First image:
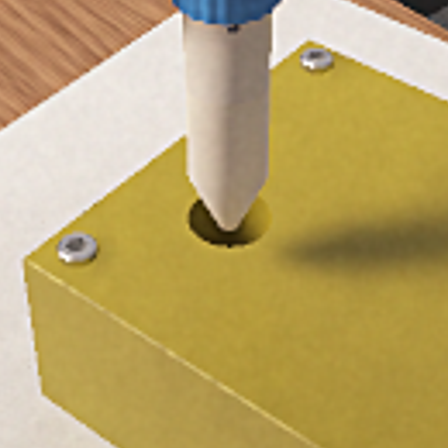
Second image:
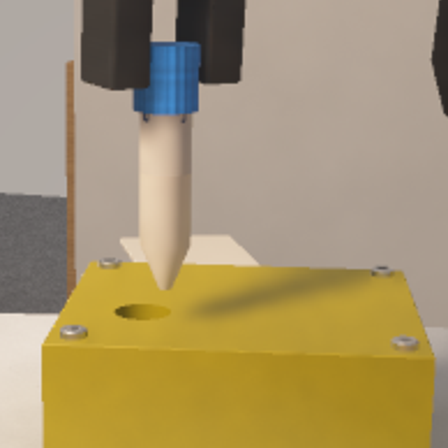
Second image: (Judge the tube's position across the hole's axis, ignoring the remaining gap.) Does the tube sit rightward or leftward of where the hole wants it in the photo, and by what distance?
Rightward, 4.7 mm

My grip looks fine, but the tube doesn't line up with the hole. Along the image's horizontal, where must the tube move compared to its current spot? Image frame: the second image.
To the left of it.

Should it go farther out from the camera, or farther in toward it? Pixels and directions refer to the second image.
Farther out from the camera, 7.5 mm.

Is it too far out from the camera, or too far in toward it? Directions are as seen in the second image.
Too far in toward the camera, 7.5 mm.
